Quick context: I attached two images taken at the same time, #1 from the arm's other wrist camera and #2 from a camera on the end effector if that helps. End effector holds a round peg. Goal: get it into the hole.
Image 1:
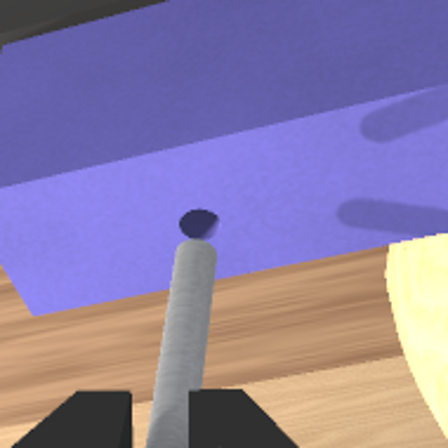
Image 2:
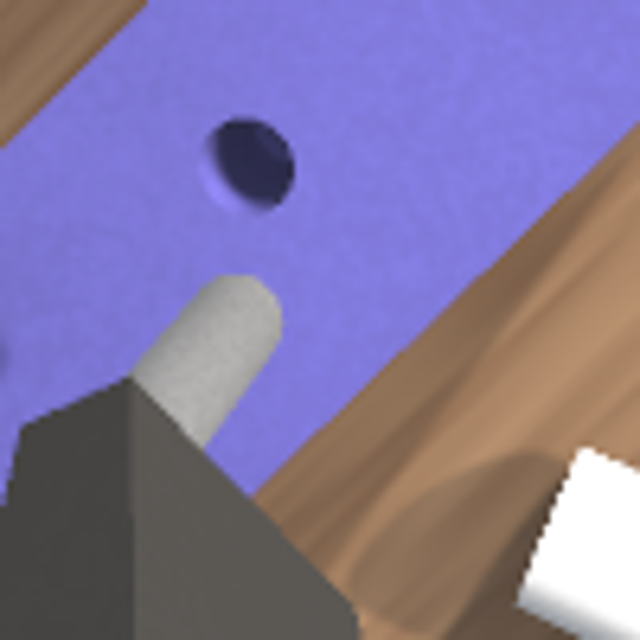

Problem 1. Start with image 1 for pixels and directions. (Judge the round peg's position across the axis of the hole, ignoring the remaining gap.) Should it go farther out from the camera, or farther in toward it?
Farther out from the camera, 5.2 mm.
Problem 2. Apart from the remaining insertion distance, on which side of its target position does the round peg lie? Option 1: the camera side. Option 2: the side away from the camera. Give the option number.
1
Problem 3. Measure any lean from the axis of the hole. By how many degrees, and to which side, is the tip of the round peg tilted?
4° to the right
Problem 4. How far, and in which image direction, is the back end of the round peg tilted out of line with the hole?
4° to the left
